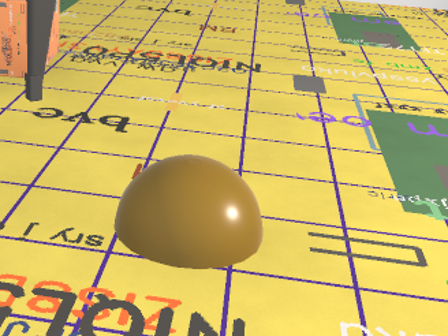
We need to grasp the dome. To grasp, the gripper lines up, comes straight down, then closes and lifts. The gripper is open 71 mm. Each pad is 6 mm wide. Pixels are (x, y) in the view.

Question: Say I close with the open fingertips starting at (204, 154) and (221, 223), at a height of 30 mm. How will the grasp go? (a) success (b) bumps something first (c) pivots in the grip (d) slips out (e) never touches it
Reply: d
